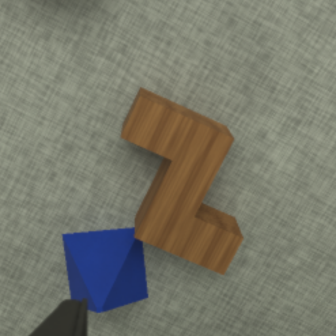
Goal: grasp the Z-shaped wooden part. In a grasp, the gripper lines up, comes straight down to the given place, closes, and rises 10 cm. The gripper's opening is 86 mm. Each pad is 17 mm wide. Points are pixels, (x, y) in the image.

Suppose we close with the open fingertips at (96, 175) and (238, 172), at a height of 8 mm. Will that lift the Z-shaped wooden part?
Yes.
